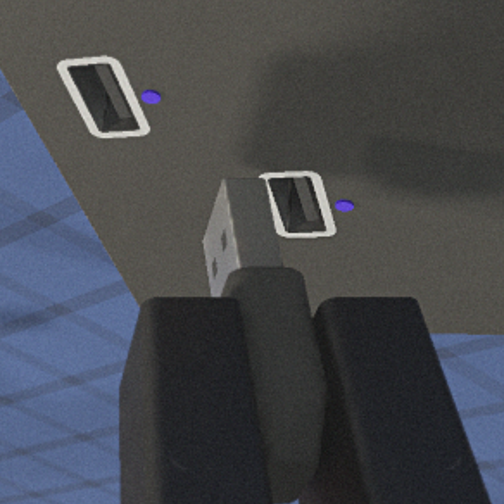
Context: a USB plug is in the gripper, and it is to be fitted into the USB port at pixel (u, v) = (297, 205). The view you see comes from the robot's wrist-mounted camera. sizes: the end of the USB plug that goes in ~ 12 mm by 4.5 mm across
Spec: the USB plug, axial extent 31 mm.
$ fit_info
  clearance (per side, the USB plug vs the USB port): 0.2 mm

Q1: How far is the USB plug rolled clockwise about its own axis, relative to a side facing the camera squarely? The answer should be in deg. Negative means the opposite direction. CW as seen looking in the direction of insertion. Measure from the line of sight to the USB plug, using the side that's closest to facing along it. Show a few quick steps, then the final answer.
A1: Across its leading end, its midline runs from (211,209) to (253,209)
Square to the camera, that would run from (211,213) to (254,206)
So it's rolled about 17° clockwise
Final answer: +17
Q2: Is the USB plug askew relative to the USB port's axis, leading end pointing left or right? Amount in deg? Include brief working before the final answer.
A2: Leading end at (232,209)
30 mm back along its center line: (280,476)
If it were straight, that would be at (206,479)
The difference has a component of 73.3 px right
At about 11.11 px/mm, that's 73.3 / 11.11 = 6.6 mm
Its rear end leans asin(6.6 / 30) = 13° that way, so its leading end points left
Final answer: left, 13 deg
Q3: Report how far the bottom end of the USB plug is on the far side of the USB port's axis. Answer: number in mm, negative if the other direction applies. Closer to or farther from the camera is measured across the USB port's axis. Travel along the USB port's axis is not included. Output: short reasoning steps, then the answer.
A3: Leading end at (232,209), USB port at (297,205)
Gap along the axis ≈ 8.7 mm
Pushed straight in, it lands at (239,143)
Its miss has a component of 57.9 px closer to the camera
Scale that way ≈ 4.76 px/mm
Offset = 57.9 / 4.76 = 12.2 mm
Final answer: -12.2
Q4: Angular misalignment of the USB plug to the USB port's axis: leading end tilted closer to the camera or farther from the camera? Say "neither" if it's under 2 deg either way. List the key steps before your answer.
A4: If it were straight, the USB plug would be seen about 59° from end-on
It's seen about 56° from end-on
Its rear end leans 59 - 56 = 3° closer to the camera, so its leading end points farther from the camera
Final answer: farther
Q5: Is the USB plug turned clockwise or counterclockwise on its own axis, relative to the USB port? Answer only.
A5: clockwise
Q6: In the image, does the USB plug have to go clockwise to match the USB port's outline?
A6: No.
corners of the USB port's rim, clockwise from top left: (266,177), (310,175), (327,231), (285,232)
